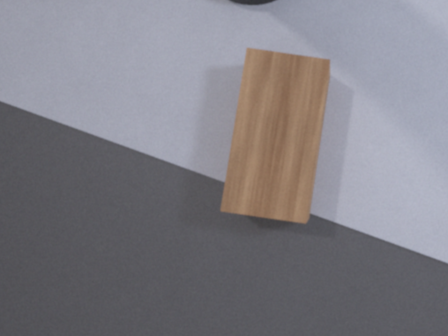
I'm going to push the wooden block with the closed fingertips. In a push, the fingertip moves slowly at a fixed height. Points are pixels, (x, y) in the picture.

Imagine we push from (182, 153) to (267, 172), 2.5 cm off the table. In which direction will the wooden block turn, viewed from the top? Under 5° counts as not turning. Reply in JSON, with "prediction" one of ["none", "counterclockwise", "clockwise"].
{"prediction": "counterclockwise"}
